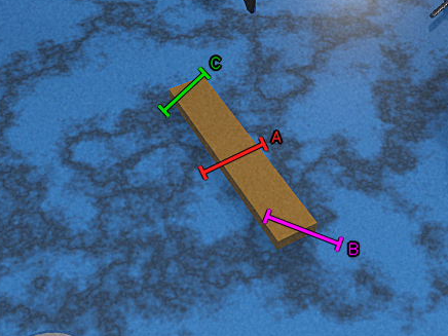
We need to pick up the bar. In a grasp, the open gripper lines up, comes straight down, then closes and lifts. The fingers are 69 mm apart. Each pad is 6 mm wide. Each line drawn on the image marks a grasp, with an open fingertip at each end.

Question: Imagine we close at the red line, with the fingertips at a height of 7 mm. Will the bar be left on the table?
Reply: No
